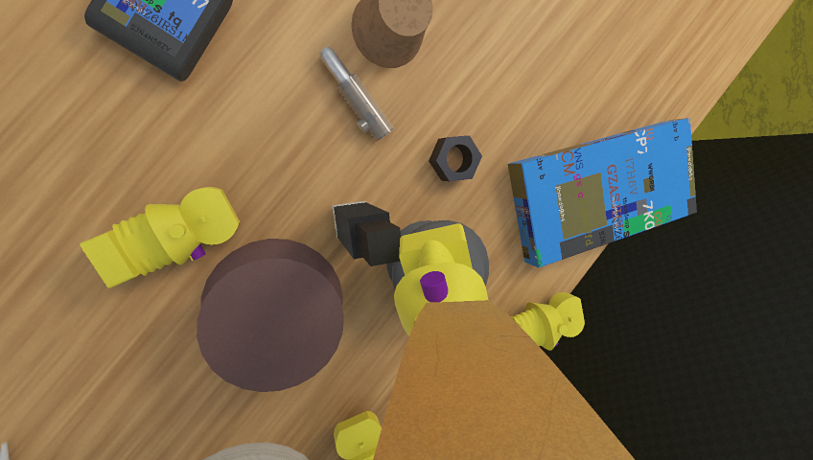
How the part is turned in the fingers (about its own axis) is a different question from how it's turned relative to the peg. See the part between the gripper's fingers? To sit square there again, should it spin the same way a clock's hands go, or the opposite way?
It should spin the same way as a clock's hands, by 11°.

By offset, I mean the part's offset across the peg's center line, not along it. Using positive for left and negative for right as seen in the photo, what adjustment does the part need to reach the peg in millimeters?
+18 mm

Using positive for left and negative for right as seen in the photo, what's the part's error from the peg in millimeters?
-18 mm

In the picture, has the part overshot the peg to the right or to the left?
It has overshot to the right.

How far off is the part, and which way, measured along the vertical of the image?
3 mm toward the bottom

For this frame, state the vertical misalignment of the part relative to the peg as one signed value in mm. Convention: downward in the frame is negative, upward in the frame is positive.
-3 mm

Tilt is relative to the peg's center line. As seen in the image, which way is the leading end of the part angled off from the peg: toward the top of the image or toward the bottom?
top

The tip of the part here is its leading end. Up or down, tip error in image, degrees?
Up 20°

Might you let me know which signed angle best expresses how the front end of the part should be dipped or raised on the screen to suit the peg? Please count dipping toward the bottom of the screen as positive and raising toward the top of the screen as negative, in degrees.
+20°

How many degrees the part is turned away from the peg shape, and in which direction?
11° counterclockwise

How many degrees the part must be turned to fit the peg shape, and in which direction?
11° clockwise

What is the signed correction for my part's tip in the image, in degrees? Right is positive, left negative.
-16°

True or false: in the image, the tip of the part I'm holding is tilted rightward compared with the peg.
True

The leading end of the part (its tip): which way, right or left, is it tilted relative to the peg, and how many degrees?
Right, 16°
